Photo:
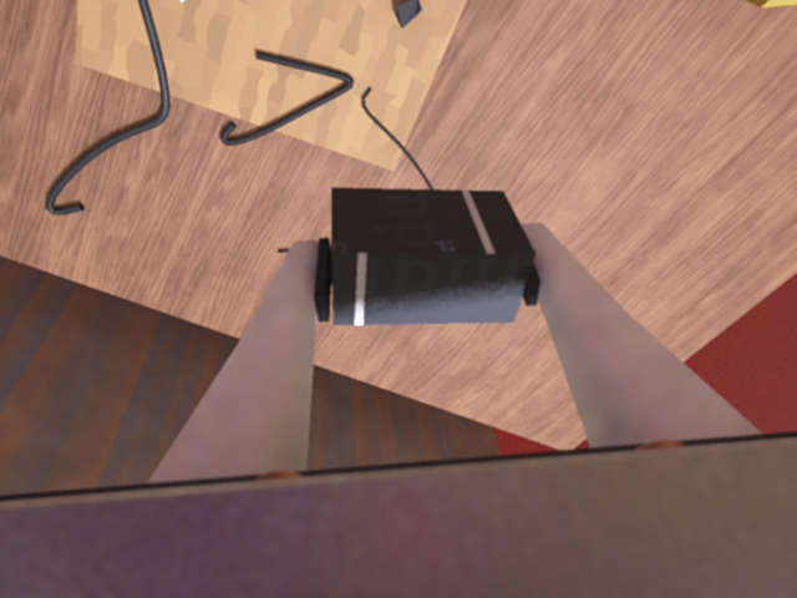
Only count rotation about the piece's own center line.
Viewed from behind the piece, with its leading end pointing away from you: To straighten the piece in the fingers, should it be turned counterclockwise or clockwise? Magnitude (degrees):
counterclockwise, 8°

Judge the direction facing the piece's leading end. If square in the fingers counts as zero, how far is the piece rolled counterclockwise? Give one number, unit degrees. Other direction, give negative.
8

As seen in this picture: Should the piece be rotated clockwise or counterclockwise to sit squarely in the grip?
counterclockwise
